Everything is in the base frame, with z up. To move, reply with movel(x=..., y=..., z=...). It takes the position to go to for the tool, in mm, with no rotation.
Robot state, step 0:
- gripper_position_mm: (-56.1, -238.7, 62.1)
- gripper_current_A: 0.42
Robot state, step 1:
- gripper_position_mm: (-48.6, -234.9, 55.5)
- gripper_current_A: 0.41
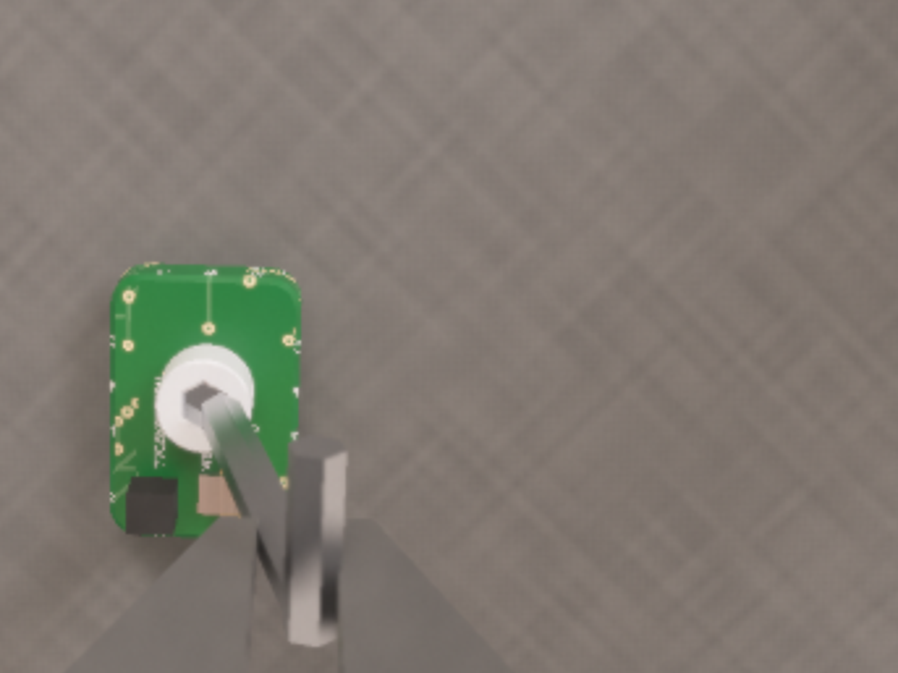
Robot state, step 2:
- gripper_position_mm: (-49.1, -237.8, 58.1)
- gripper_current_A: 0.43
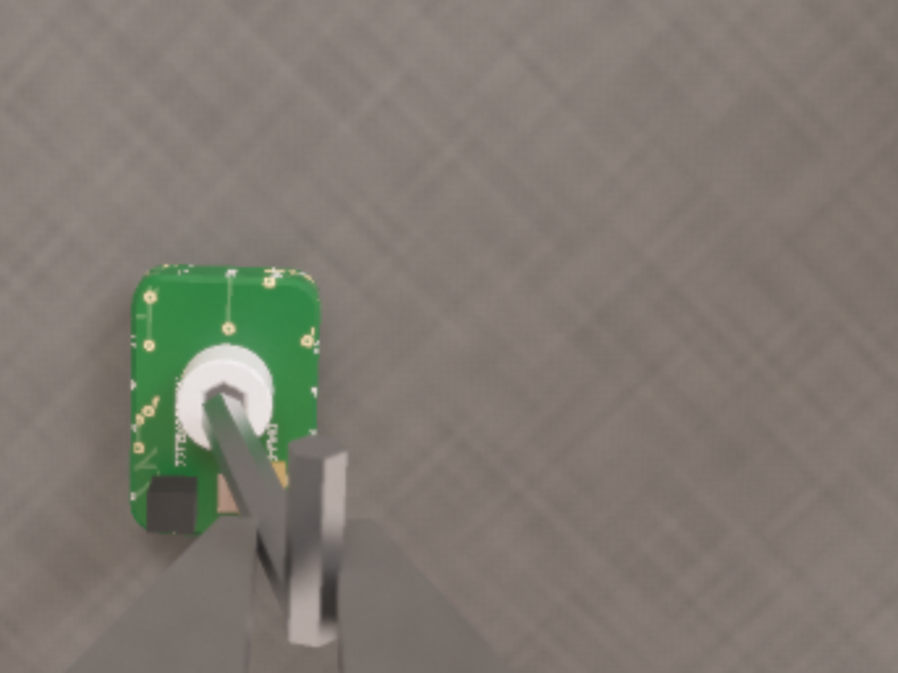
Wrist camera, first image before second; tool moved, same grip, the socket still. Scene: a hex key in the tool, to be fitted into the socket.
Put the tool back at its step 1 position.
movel(x=-48.6, y=-234.9, z=55.5)
